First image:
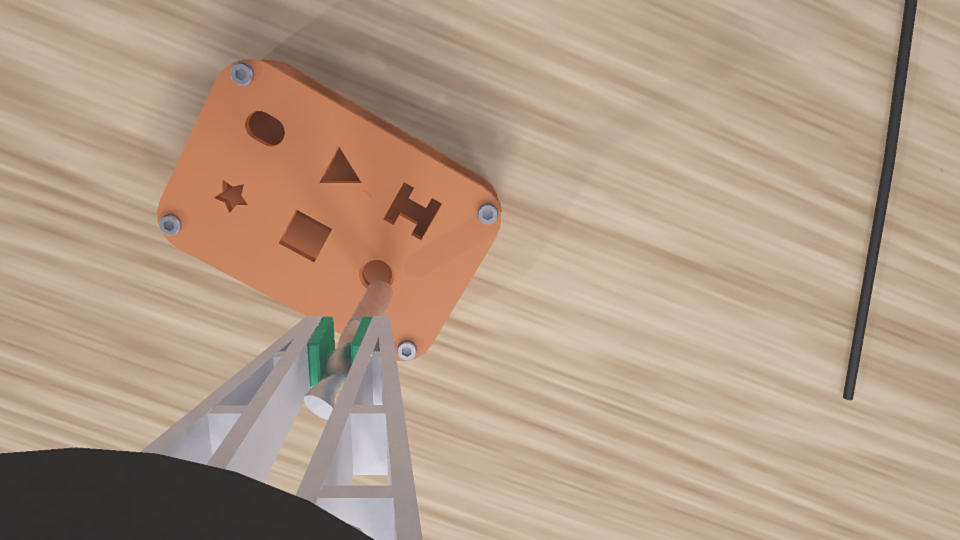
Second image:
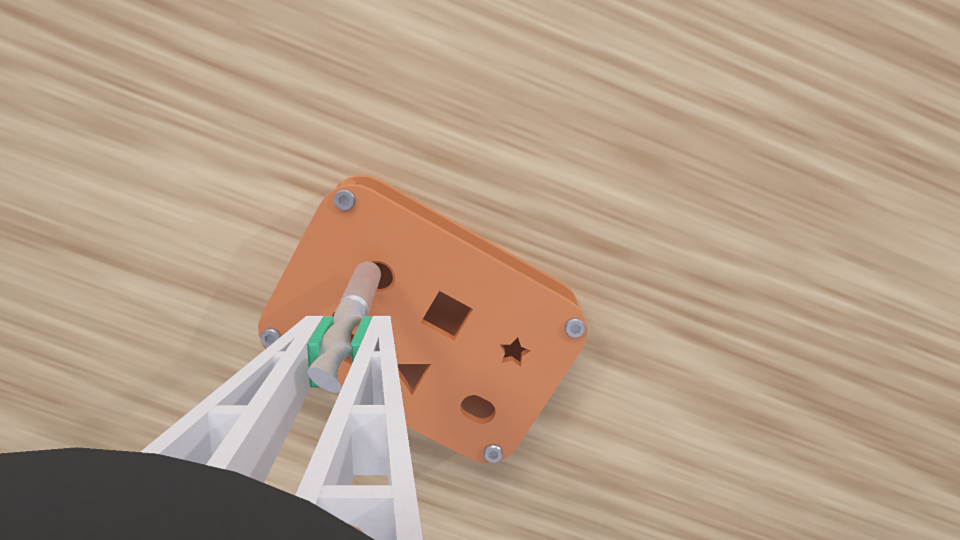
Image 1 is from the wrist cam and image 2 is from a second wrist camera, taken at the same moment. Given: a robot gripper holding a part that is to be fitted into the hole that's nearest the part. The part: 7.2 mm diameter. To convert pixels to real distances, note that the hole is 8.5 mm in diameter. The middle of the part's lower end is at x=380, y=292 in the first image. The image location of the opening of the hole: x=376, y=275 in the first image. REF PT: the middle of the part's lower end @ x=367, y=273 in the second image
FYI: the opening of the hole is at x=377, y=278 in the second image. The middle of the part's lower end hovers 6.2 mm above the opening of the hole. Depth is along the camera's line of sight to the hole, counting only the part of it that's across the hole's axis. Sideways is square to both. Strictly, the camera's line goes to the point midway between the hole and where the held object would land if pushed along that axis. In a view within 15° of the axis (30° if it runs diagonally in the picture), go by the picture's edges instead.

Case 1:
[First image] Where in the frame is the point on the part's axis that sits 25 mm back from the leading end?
x=364, y=323
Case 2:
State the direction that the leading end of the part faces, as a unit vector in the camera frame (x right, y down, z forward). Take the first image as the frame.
[0.03, -0.27, 0.96]
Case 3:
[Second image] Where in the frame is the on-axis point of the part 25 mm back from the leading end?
x=356, y=301
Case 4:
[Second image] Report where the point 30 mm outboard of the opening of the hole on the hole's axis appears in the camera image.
x=361, y=312
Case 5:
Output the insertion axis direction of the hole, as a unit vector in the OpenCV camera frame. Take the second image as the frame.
[0.00, -0.27, 0.96]
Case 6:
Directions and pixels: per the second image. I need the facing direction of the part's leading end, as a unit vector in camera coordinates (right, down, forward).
[-0.03, -0.27, 0.96]
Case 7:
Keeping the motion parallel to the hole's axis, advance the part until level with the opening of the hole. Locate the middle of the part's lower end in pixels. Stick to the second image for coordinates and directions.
x=371, y=267
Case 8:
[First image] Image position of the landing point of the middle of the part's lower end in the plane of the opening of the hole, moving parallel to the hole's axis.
x=383, y=285
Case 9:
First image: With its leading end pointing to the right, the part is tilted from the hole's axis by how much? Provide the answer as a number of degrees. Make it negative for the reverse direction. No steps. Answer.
1.5
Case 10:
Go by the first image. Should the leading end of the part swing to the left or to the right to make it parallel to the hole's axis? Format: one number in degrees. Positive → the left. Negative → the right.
1.5
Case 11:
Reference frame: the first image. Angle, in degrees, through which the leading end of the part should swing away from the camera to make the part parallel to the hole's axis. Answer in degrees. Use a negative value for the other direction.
0.8
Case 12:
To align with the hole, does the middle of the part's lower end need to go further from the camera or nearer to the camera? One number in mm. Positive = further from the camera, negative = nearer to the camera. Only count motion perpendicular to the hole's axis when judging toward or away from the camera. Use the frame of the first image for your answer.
-2
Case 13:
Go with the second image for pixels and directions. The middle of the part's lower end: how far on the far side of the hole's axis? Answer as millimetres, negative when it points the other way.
-2
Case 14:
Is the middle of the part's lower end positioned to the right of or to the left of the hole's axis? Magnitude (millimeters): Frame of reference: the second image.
3 mm left
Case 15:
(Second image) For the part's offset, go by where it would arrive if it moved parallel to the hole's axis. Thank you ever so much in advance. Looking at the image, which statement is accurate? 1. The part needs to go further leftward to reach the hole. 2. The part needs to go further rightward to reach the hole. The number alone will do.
2
